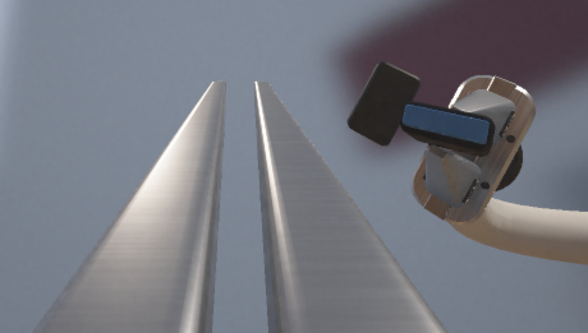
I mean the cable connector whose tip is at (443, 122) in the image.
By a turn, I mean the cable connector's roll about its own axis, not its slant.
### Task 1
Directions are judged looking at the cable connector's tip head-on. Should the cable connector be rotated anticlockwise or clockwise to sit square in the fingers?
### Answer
Clockwise
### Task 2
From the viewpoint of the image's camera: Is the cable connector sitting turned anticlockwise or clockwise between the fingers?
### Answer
Anticlockwise
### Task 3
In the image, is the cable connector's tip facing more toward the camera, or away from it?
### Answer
Toward
